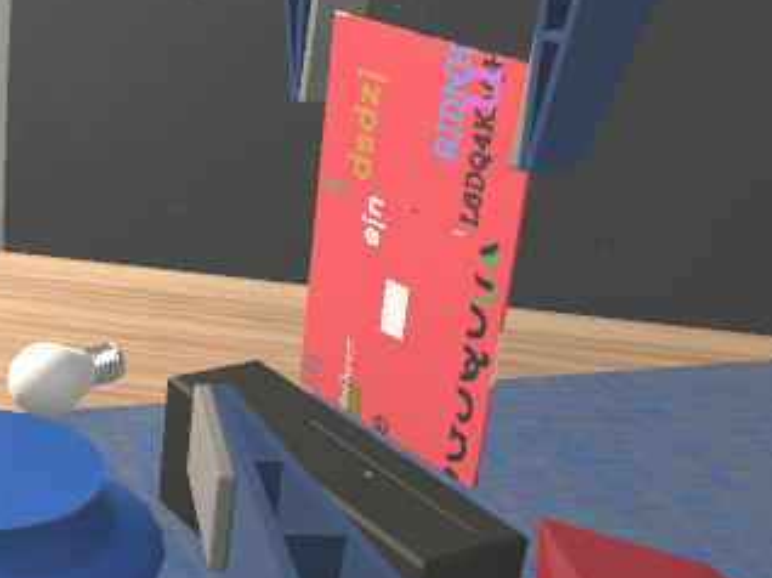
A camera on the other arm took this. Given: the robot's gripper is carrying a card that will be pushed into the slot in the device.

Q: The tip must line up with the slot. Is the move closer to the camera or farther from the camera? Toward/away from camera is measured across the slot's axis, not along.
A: farther

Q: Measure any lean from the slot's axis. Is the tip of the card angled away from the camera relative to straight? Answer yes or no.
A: yes

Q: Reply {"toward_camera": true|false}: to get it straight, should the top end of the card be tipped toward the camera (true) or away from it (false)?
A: {"toward_camera": false}

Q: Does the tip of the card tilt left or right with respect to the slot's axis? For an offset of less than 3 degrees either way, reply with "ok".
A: ok

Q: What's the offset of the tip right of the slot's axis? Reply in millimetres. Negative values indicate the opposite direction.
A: -1.6

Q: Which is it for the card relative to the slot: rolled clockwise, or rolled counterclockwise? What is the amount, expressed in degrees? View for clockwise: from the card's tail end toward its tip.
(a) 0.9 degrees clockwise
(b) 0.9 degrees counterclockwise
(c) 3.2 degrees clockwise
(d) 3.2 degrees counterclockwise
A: d

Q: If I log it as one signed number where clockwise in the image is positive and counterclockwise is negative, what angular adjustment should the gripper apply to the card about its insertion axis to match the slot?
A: 3.2°
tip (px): (381, 432)
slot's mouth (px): (382, 472)
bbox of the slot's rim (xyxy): [308, 422, 467, 529]
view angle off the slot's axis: 62.2 degrees
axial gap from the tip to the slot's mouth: 10.7 mm
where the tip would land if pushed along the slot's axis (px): (374, 474)
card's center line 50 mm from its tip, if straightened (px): (415, 213)
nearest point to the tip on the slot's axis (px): (388, 429)
